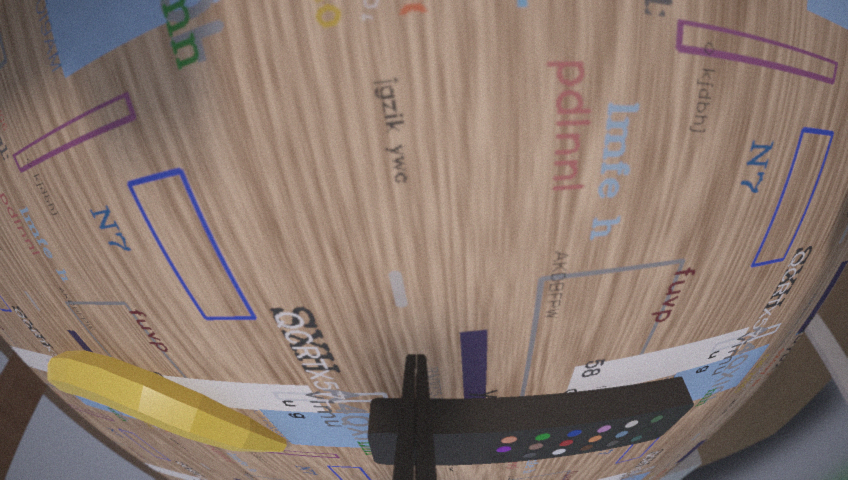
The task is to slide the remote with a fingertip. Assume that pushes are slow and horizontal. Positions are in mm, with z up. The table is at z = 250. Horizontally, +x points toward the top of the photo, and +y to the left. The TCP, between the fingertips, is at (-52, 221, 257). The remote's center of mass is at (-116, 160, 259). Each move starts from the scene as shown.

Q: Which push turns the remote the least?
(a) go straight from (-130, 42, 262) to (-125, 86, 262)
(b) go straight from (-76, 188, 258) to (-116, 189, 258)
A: (a)

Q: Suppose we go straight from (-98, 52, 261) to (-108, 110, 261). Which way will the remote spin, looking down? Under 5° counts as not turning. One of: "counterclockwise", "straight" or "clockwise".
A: straight

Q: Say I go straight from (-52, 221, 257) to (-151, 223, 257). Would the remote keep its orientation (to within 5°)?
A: No

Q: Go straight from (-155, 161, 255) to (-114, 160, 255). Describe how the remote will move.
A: It slides along with almost no turn.

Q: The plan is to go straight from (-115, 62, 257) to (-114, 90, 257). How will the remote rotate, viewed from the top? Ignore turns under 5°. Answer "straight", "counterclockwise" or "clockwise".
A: straight

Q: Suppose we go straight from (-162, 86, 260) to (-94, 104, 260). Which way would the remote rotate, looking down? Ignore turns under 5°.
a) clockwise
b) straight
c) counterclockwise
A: c

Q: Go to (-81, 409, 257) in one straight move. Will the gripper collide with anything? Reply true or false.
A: true

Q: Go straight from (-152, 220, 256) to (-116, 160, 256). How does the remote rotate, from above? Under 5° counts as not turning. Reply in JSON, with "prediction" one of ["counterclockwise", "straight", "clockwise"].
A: {"prediction": "clockwise"}

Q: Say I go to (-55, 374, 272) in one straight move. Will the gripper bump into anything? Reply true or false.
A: false

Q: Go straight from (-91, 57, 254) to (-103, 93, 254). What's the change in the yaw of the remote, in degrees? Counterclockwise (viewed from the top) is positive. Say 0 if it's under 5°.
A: 0

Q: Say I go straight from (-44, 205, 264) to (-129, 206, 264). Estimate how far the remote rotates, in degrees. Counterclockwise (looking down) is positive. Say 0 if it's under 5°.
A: 24

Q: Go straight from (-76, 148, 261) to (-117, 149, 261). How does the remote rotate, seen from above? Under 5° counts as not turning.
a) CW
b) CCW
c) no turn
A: a

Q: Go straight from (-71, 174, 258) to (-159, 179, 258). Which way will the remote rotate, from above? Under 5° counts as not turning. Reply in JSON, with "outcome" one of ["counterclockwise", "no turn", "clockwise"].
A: {"outcome": "counterclockwise"}
